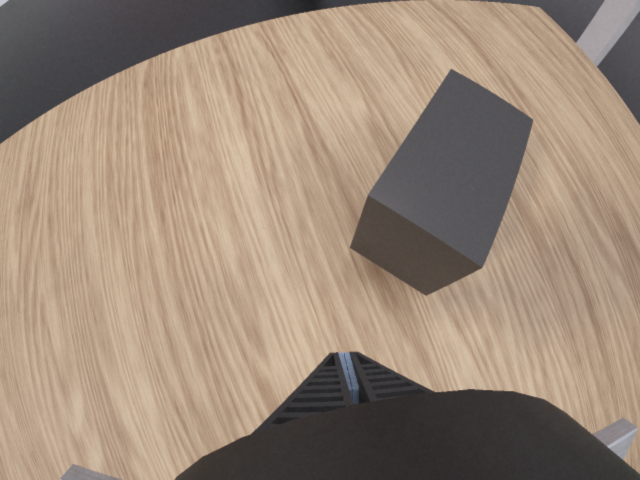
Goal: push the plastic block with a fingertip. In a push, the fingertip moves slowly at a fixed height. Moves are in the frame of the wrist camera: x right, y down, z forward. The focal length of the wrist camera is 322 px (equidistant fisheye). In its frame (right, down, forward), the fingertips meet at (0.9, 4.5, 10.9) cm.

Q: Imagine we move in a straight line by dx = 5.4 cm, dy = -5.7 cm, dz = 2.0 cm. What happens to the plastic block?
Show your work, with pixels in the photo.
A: The push goes from (343, 365) to (465, 213).
In the photo, it goes mostly up.
The center of mass is at (443, 183). Projected to the push's height, it's at (464, 155).
The push's line passes right of the center of mass.
Pushing up, right of the center of mass, turns it counterclockwise.
Answer: It slides, and turns counterclockwise by about 10° (seen from above).

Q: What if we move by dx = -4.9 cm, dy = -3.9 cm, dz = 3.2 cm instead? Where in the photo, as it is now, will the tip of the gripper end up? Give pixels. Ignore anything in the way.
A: (229, 254)

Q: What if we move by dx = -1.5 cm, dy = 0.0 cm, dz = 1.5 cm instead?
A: (304, 351)

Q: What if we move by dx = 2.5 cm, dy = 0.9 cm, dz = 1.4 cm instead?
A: (399, 369)

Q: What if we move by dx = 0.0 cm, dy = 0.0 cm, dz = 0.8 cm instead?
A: (342, 357)

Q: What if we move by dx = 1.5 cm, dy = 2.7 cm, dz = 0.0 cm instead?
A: (380, 425)

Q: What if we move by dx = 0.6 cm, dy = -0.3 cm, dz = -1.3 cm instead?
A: (364, 372)

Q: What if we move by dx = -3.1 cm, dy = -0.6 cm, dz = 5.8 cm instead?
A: (278, 313)
